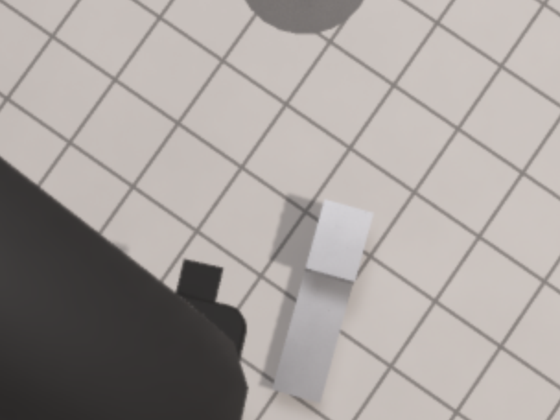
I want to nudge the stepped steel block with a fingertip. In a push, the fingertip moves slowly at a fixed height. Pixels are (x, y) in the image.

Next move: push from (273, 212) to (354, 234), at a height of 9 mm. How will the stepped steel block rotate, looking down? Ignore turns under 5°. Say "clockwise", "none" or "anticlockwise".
clockwise

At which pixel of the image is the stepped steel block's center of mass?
(328, 280)

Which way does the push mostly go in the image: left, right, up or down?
right
